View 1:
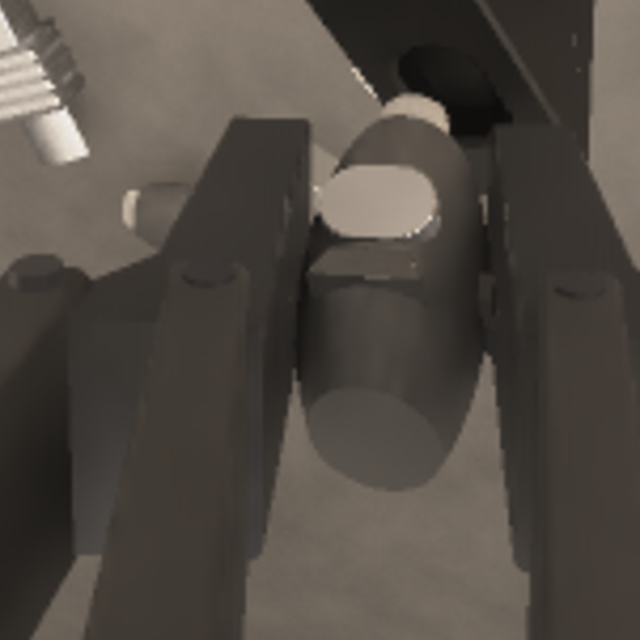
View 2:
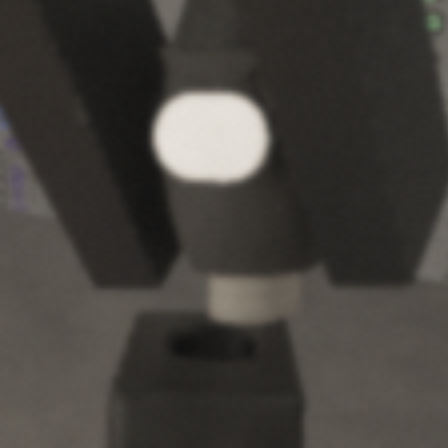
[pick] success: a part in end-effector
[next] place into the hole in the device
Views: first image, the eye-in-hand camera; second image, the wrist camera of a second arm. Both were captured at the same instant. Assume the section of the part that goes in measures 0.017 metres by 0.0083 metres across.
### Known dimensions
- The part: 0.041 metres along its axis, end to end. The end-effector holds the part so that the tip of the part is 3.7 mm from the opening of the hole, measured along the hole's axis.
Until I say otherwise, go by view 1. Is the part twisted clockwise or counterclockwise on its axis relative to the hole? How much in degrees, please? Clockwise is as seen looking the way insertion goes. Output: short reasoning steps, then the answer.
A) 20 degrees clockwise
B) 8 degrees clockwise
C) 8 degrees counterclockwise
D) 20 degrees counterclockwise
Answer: Across its tip, its midline runs from [388, 135] to [450, 137]
Matched to the hole, that would run from [391, 141] to [447, 130]
So it's rolled about 20° clockwise
=> A

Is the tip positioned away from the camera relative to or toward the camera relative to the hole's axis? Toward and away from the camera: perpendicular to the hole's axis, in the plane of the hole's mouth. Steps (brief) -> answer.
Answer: View 1: tip at [419, 136], hole at [452, 98]
View 2: tip at [255, 310], hole at [214, 341]
Let g be the gap along the axis, d the offset away from view 1's camera, and s the offset to the right in view 1
s ≈ -3.4 mm
In view 1 it looks 5.3 mm out along the axis: 0.78 g + 0.63 d + 0.01 s = 5.3
In view 2 it looks 4.0 mm out along the axis: 0.98 g + 0.18 d + 0.1 s = 4.0
Solving: g = 3.7 mm, d = 3.9 mm
=> Away

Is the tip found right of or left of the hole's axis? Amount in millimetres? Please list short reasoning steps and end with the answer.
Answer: Tip at [419, 136], hole at [452, 98]
Gap along the axis ≈ 3.7 mm
Pushed straight in, it lands at [422, 113]
Its miss has a component of 27.0 px left
Scale that way ≈ 7.89 px/mm
Offset = 27.0 / 7.89 = 3.4 mm
=> Left, 3.4 mm
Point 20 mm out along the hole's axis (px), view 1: [434, 232]
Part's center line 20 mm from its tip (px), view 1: [399, 273]
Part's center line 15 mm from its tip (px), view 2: [258, 189]
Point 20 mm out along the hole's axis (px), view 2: [218, 179]
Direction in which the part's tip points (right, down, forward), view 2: [-0.01, 0.99, 0.16]
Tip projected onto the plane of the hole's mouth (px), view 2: [254, 340]
